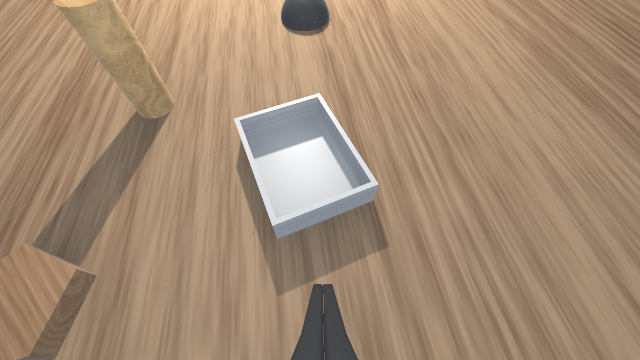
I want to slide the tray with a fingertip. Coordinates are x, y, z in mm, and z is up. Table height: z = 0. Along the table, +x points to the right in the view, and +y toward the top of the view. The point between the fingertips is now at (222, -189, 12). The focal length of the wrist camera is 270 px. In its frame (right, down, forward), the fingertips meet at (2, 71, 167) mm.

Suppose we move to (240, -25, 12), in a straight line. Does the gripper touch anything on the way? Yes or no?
Yes

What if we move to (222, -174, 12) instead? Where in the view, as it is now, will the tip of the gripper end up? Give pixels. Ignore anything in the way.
(322, 268)

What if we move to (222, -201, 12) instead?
(323, 314)

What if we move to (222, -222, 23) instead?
(323, 357)

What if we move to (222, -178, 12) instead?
(322, 274)
